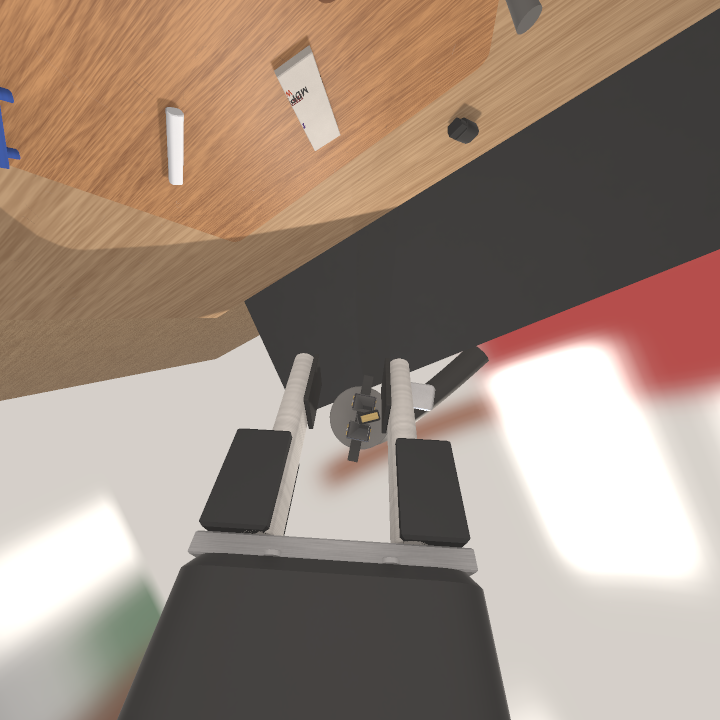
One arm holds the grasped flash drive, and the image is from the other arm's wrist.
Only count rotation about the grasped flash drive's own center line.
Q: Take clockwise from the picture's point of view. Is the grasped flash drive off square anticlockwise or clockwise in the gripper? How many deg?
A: anticlockwise, 25.0°
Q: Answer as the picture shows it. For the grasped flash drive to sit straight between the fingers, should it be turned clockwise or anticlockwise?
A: clockwise
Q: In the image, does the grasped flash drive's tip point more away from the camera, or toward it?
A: toward
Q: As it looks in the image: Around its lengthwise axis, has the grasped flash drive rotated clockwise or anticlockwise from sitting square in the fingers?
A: anticlockwise
